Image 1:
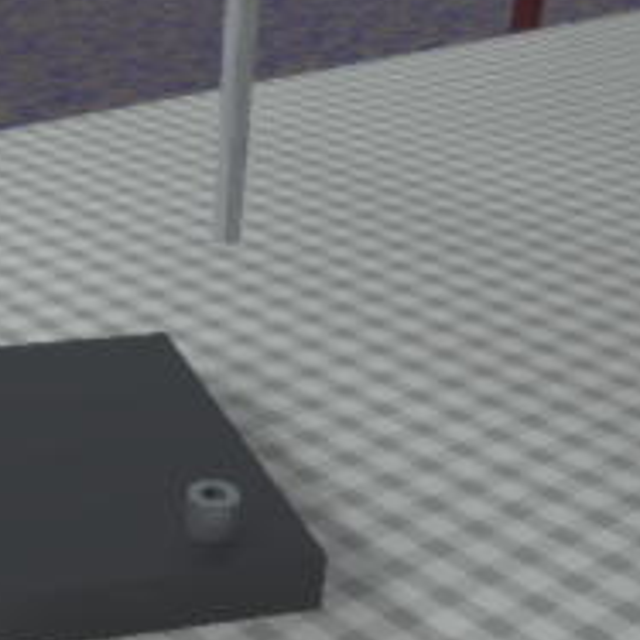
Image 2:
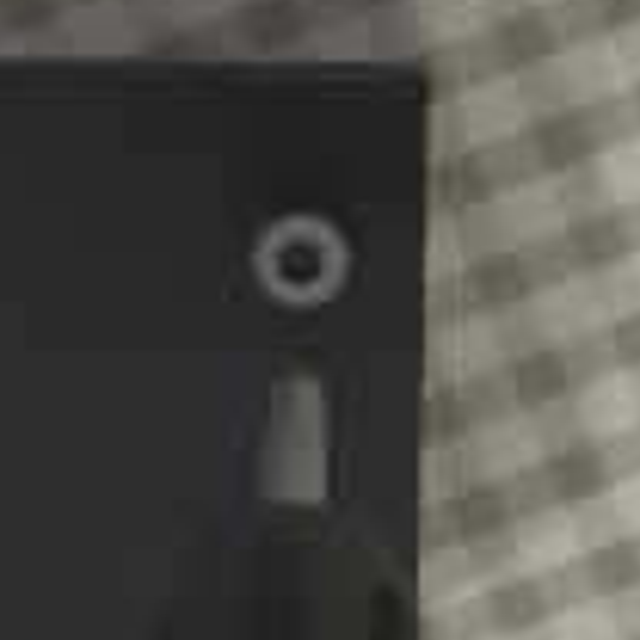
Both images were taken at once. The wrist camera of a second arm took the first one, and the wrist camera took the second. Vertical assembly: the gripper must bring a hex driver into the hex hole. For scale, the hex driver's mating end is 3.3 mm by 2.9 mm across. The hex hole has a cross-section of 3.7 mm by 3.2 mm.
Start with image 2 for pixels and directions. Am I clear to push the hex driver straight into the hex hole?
Yes. It's lined up and straight, so push it straight in.
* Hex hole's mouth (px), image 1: (213, 493)
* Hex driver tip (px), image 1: (226, 240)
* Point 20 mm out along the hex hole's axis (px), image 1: (223, 344)
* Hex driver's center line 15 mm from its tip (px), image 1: (235, 109)
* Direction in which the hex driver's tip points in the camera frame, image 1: [-0.03, 0.89, 0.46]
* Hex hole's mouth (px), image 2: (301, 261)
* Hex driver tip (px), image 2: (297, 399)
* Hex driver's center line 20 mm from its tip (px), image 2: (293, 511)
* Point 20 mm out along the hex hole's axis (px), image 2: (298, 334)
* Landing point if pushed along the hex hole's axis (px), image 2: (301, 267)
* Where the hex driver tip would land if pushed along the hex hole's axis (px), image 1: (210, 493)
